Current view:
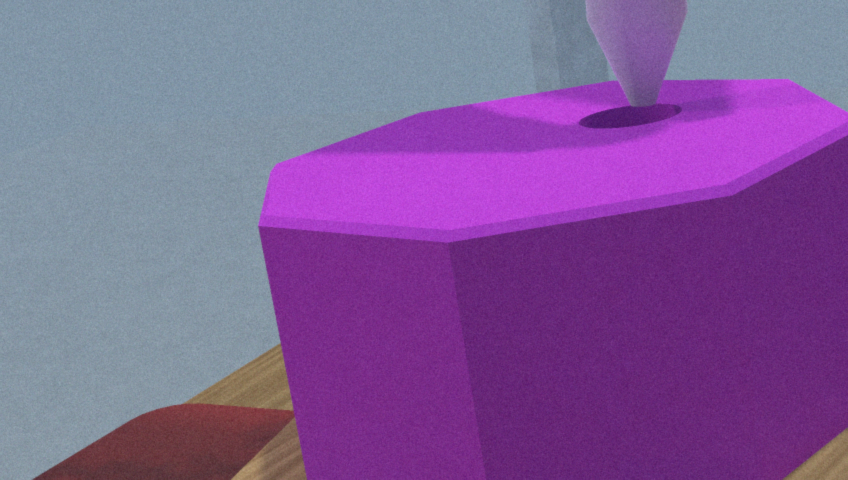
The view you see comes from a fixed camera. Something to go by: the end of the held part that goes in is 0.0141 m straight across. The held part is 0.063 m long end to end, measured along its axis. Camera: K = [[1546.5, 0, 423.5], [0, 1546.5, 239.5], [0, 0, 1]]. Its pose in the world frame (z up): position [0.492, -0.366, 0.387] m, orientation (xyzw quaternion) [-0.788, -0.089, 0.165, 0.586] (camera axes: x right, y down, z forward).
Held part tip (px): [643, 104]
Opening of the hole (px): [630, 115]
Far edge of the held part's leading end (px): [642, 102]
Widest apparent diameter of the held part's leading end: 25 px
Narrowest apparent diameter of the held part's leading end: 4 px
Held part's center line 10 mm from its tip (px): [638, 34]
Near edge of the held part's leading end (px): [643, 106]
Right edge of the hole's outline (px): [681, 108]
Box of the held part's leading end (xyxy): [630, 101, 655, 106]
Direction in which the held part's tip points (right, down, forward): [0.10, 0.96, 0.25]
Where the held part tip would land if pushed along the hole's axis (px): [644, 111]
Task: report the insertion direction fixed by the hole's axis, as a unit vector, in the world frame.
[0.00, 0.00, -1.00]
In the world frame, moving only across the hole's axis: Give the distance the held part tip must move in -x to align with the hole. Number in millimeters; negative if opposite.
+1.6
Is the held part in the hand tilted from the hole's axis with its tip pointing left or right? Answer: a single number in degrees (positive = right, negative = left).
-3
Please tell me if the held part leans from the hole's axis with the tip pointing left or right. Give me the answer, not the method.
Left
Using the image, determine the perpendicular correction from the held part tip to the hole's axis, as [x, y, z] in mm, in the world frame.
[-1.6, -2.2, 0.0]
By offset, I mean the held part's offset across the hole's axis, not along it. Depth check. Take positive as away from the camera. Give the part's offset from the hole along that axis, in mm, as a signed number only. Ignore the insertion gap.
+1.7
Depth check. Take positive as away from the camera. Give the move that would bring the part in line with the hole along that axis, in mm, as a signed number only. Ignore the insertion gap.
-1.7
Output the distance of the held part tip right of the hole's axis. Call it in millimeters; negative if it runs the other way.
+2.0
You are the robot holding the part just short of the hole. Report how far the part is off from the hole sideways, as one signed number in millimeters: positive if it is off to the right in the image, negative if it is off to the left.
+2.0 mm
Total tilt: 3 degrees
